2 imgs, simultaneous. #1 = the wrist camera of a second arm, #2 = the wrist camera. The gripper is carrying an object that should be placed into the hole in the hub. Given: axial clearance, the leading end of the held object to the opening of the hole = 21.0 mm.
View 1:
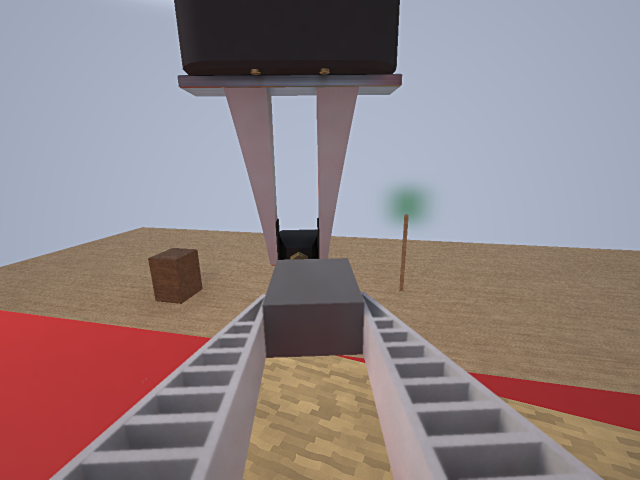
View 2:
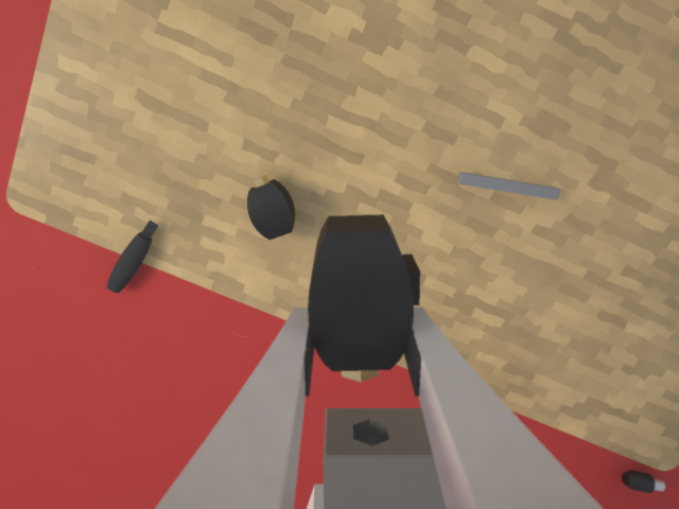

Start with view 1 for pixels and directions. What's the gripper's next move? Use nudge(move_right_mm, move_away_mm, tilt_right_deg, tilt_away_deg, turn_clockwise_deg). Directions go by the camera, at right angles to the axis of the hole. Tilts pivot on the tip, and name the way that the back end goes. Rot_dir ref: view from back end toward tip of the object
nudge(3.6, -0.6, 2, 0, 0)
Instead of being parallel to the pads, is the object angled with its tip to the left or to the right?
Right
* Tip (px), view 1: (299, 264)
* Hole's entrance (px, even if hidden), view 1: (304, 276)
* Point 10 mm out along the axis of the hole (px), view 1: (304, 270)
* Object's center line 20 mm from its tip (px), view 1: (299, 253)
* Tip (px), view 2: (360, 370)
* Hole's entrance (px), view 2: (371, 431)
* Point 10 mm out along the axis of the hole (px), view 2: (371, 403)
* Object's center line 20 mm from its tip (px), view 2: (358, 307)
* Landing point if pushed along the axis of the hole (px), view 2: (359, 431)
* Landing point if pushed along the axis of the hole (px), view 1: (297, 277)
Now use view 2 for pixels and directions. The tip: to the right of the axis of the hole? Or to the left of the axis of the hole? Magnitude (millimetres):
Left, 3.6 mm
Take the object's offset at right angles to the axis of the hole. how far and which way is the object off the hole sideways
3.6 mm left
